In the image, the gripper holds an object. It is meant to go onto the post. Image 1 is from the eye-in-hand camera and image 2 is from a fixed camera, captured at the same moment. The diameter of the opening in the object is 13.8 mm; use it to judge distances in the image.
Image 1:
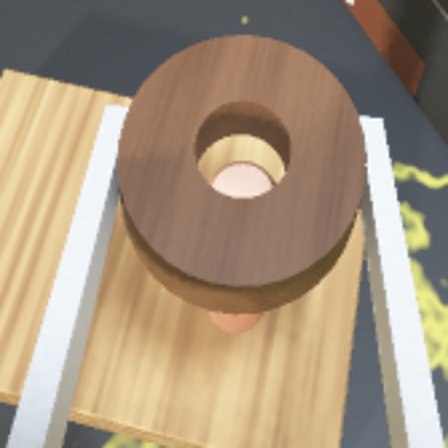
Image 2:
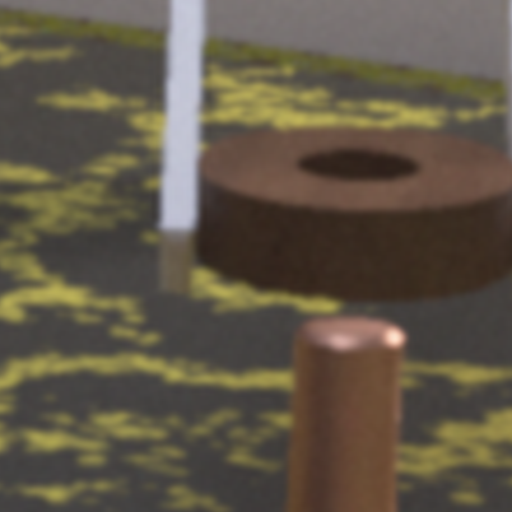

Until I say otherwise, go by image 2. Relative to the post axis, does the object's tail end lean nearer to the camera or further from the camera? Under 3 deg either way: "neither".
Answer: nearer
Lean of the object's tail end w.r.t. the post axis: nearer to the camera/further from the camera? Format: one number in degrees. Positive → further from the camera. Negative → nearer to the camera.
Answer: -5.6
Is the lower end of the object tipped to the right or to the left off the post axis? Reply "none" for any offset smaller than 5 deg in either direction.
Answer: none
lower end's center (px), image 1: (240, 180)
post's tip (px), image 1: (241, 198)
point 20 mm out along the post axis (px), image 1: (244, 150)
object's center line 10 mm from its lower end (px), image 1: (242, 148)
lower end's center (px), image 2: (355, 256)
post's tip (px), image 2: (349, 327)
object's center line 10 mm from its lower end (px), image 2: (358, 168)
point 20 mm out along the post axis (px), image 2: (357, 148)
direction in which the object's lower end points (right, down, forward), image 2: [-0.04, 0.97, 0.25]
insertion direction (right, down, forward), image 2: [-0.05, 0.99, 0.15]
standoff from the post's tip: 8 mm
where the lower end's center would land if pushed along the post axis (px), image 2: (352, 327)
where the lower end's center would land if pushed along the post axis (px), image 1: (239, 198)
